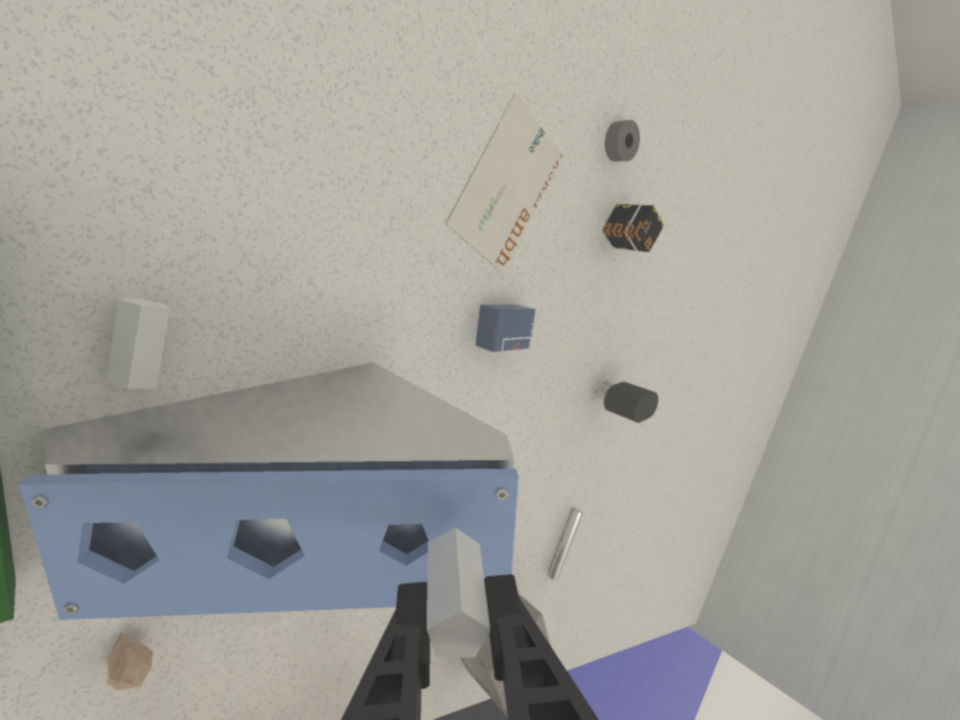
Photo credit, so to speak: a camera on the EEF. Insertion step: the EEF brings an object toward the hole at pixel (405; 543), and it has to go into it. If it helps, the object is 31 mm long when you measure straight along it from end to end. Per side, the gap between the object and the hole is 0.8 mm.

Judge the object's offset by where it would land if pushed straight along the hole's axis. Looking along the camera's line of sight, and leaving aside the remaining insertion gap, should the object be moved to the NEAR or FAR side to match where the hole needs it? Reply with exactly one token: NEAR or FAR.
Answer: FAR
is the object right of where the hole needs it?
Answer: yes
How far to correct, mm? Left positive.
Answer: 15 mm
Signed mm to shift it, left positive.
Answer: 15 mm
